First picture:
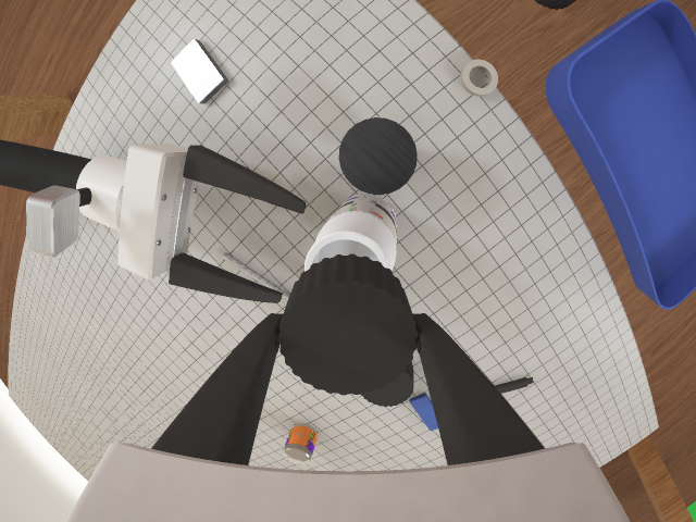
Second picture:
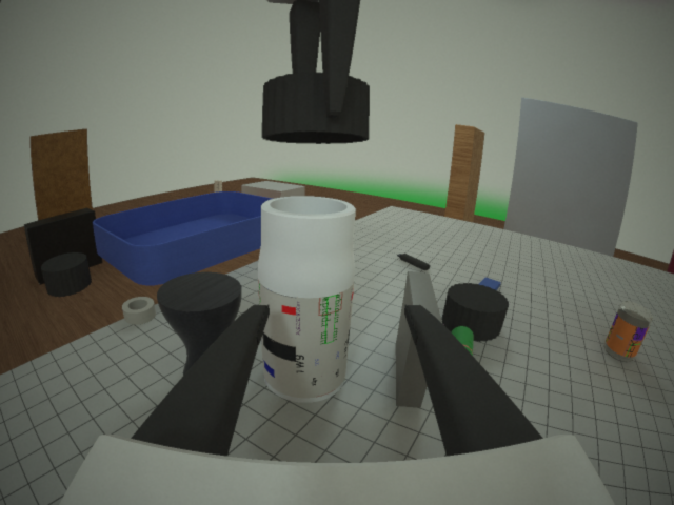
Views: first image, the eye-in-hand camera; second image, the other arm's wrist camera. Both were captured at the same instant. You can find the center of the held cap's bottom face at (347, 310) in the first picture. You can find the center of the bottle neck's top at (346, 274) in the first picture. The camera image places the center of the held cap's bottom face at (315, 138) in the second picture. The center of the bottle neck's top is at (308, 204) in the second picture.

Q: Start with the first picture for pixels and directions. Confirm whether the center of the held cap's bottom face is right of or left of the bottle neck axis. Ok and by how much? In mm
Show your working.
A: Leading end at (347, 310), bottle neck at (346, 274)
Gap along the axis ≈ 34.1 mm
Pushed straight on, it lands at (357, 280)
Its miss has a component of 11.9 px right
Scale that way ≈ 1.81 px/mm
Offset = 11.9 / 1.81 = 6.6 mm
Answer: Right, 6.6 mm

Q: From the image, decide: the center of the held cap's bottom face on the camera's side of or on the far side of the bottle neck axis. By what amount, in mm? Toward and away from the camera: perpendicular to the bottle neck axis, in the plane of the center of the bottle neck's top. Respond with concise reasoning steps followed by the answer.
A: The first picture: leading end at (347, 310), bottle neck at (346, 274)
The second picture: leading end at (315, 138), bottle neck at (308, 204)
Let g be the gap along the axis, d the offset away from the first picture's camera, and s the offset to the right in the first picture
s ≈ 6.5 mm
In the first picture it looks 15.2 mm out along the axis: 0.41 g + 0.91 d - 0.04 s = 15.2
In the second picture it looks 34.7 mm out along the axis: 0.98 g - 0.02 d + 0.22 s = 34.7
Solving: g = 34.0 mm, d = 1.7 mm
Answer: Far side, 1.7 mm

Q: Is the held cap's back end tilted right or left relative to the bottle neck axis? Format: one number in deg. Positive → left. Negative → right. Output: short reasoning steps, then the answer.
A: Leading end at (347, 310)
20 mm back along its center line: (347, 333)
If it were straight, that would be at (340, 333)
The difference has a component of 6.8 px right
At about 2.44 px/mm, that's 6.8 / 2.44 = 2.8 mm
Its back end leans asin(2.8 / 20) = 8° that way, so its leading end points left
Answer: -8

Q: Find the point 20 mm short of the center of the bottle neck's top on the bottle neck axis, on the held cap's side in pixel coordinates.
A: (340, 289)

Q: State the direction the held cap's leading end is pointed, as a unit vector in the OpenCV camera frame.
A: [0.00, -0.36, 0.93]

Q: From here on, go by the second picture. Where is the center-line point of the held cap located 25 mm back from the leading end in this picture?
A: (316, 92)

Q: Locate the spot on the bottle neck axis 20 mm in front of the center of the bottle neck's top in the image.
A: (310, 166)

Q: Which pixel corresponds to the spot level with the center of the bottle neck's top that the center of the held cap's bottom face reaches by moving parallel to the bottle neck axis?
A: (312, 202)
